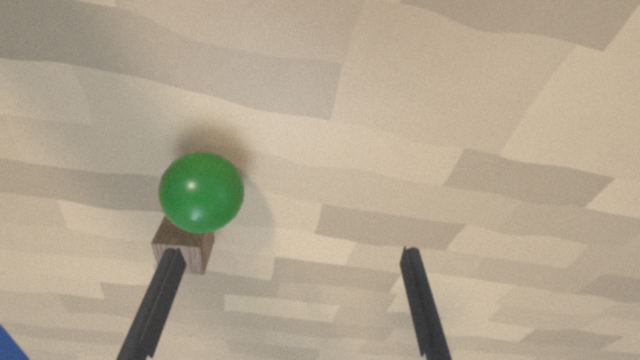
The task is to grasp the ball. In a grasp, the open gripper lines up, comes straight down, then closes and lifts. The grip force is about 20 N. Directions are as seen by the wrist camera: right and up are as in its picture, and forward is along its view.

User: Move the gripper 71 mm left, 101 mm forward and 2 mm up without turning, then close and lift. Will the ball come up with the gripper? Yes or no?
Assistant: No
